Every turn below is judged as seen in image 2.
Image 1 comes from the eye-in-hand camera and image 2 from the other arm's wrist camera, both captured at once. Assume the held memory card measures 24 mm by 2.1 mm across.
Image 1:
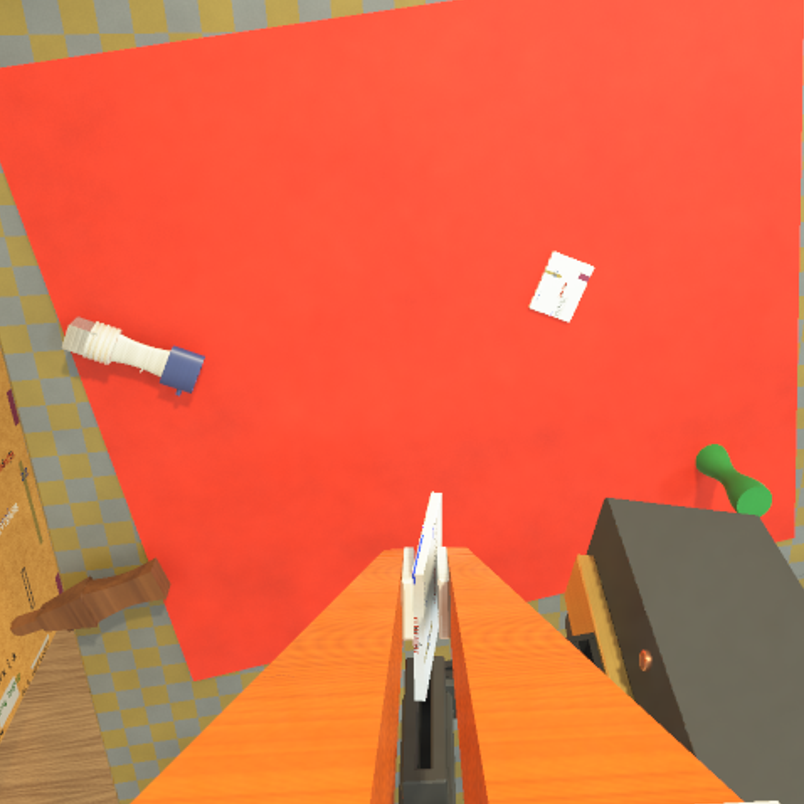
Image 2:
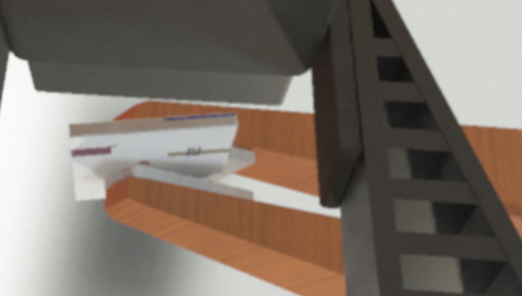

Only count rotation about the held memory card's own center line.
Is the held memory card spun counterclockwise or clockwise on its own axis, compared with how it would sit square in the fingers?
counterclockwise
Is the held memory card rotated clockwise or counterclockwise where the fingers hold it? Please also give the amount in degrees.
9 deg counterclockwise
